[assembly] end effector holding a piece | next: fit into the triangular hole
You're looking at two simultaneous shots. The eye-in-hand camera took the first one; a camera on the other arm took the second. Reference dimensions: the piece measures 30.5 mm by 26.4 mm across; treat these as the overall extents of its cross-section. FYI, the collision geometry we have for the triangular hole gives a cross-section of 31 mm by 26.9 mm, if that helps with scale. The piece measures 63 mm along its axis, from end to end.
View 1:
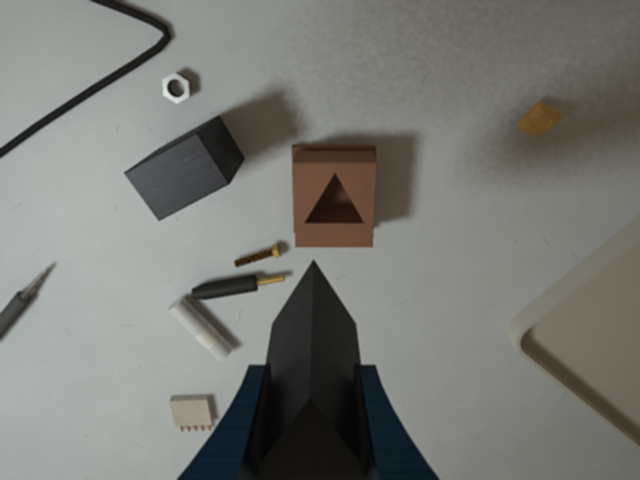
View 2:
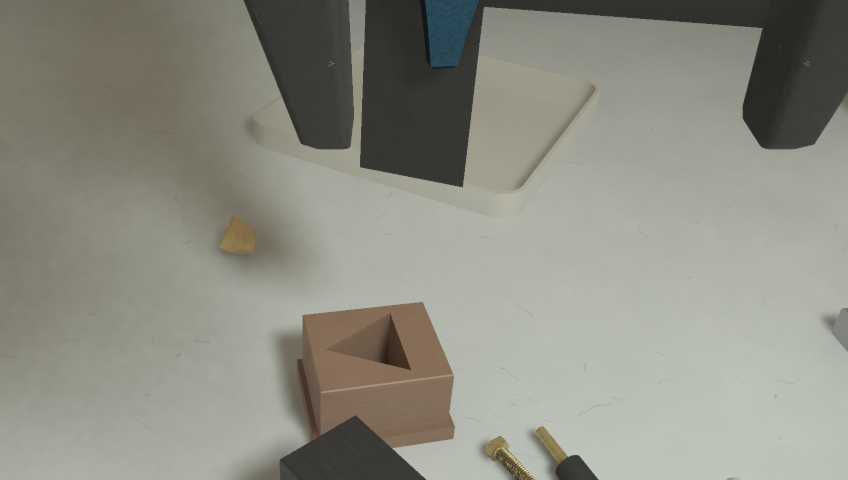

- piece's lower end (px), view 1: [313, 303]
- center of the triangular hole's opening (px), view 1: [334, 207]
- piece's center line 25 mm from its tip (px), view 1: [312, 348]
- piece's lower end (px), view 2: [418, 163]
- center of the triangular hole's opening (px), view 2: [375, 343]
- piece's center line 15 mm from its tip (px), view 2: [422, 116]
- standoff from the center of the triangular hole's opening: 76.5 mm
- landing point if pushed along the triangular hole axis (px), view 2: [403, 358]
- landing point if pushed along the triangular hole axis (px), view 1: [315, 220]
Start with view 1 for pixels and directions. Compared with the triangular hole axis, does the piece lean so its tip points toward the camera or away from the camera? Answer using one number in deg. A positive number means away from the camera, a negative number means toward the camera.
0
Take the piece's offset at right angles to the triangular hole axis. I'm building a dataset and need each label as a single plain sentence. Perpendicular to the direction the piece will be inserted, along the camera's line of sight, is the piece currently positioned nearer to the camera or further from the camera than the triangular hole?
It is positioned further from the camera.
